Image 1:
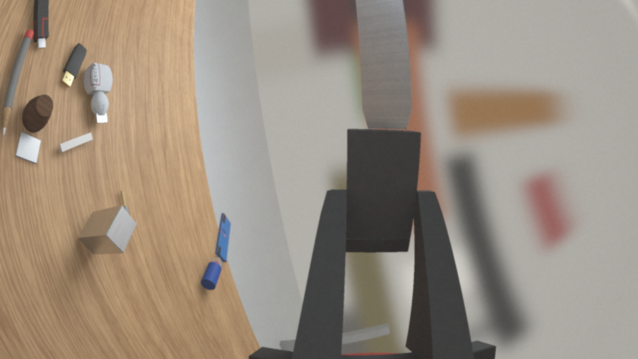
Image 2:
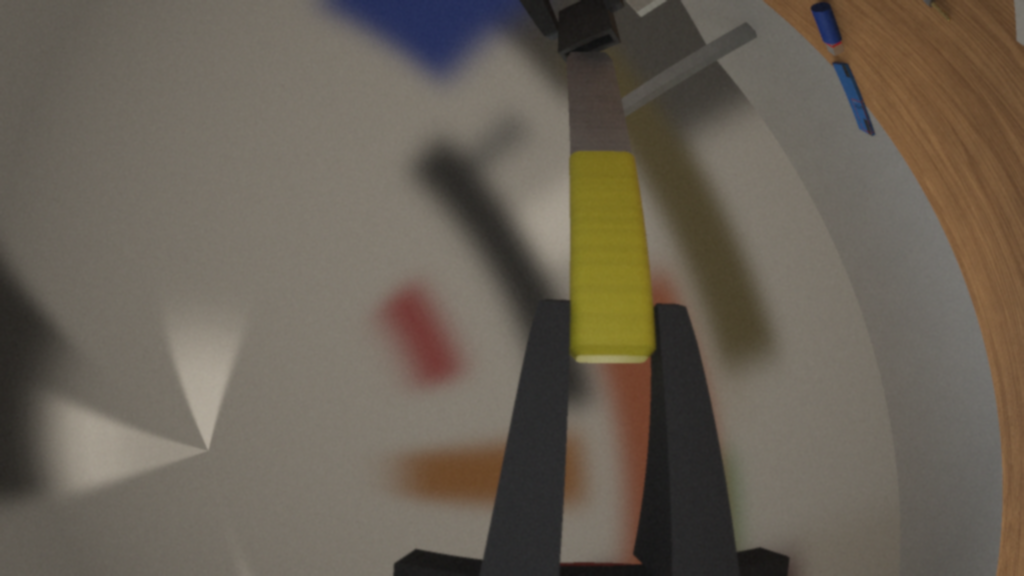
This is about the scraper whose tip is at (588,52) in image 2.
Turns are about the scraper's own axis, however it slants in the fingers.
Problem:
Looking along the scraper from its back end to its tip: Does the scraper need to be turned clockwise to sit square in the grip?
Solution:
Yes

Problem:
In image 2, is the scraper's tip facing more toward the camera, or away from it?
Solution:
Away
